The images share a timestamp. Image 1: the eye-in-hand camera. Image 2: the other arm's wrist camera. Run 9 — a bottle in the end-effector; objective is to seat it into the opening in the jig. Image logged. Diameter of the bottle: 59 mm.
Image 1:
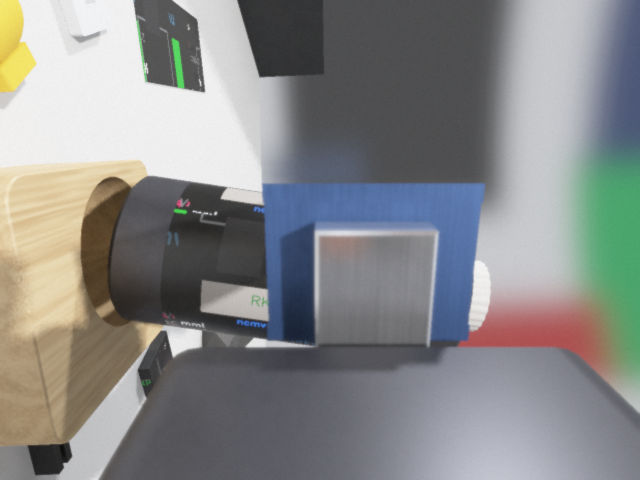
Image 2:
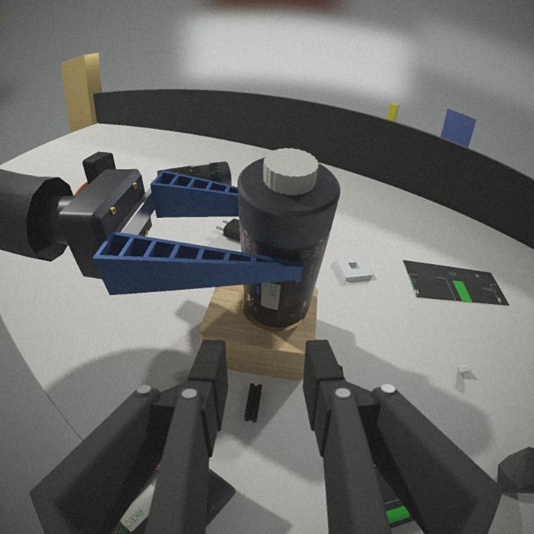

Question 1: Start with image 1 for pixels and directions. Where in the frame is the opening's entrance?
(121, 251)
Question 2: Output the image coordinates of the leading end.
(138, 246)
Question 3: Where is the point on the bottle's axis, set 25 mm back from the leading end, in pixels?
(199, 255)
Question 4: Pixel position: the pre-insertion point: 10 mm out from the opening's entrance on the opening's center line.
(145, 250)
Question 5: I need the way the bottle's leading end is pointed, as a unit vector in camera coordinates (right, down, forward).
[-0.99, -0.15, -0.04]
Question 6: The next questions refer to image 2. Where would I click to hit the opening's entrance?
(274, 304)
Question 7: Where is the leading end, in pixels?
(277, 299)
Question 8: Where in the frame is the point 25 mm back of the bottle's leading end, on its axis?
(278, 283)
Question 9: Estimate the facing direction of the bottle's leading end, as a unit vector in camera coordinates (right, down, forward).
[-0.03, 0.61, 0.79]
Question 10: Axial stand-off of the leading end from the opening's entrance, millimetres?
7 mm
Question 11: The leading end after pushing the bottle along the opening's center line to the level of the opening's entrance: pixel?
(276, 304)
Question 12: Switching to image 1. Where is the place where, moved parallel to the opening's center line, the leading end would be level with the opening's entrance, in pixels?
(122, 247)
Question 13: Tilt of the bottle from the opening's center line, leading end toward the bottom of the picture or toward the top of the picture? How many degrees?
Up, 11 degrees
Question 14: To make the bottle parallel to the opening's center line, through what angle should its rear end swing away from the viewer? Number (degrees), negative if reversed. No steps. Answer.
-3
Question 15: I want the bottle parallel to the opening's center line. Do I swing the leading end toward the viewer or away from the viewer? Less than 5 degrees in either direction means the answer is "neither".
neither
